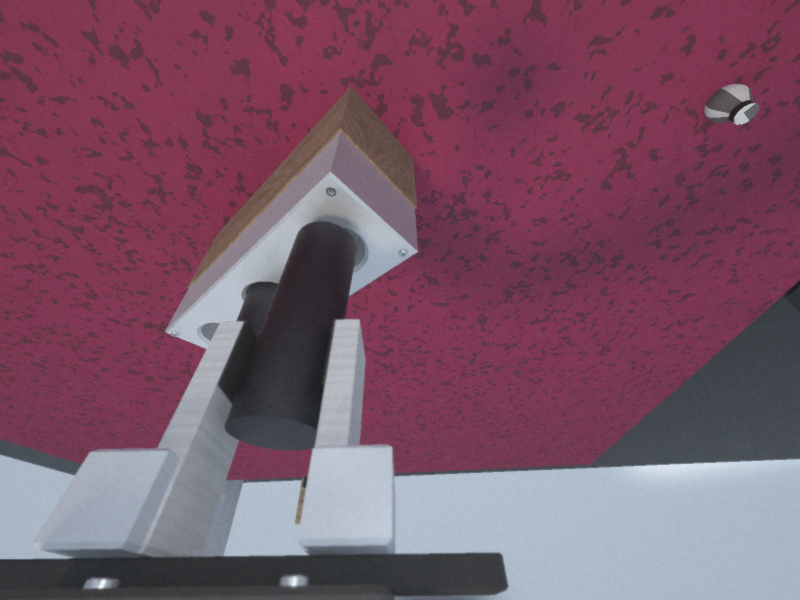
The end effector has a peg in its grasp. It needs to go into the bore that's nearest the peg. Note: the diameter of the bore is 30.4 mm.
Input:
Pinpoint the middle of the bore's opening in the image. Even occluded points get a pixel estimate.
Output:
(335, 251)
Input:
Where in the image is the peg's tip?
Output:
(326, 246)
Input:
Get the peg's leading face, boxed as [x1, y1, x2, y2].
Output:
[295, 221, 356, 268]
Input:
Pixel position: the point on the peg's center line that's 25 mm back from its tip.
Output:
(316, 284)
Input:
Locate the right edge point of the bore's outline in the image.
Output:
(364, 257)
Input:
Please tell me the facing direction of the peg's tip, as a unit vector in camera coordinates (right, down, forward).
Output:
[0.03, -0.75, 0.66]
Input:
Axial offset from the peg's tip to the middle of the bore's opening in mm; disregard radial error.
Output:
9 mm
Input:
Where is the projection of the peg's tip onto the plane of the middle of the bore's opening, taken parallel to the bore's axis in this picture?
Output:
(329, 234)
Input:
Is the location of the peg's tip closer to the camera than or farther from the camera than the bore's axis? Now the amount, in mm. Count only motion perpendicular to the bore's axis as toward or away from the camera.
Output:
11 mm closer
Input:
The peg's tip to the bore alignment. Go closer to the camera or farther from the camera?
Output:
Farther
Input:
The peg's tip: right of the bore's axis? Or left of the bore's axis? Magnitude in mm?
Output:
5 mm left
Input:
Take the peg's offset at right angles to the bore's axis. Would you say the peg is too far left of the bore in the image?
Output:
Yes
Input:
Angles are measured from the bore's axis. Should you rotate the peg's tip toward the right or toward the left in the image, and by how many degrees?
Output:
Toward the left, 2.3°
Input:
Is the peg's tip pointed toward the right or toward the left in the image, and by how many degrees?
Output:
Toward the right, 2.3°
